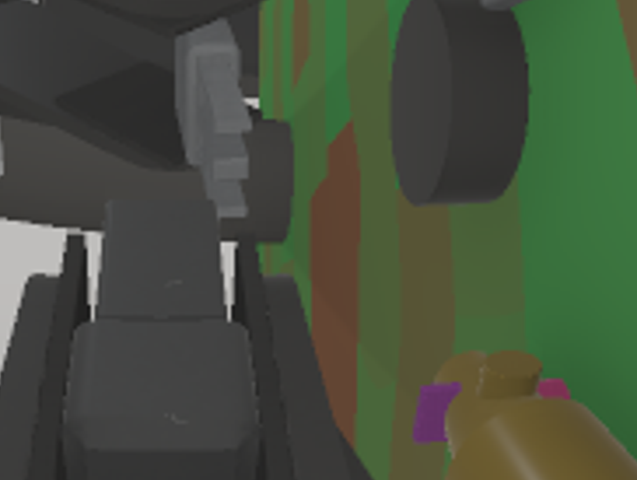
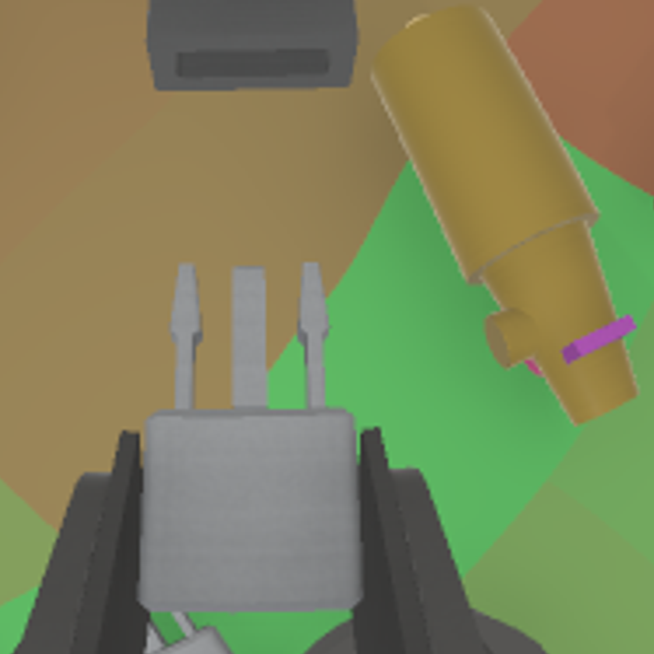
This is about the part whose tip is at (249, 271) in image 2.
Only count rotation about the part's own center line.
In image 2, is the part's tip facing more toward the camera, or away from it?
Away
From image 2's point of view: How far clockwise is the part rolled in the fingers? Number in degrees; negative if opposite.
0.0
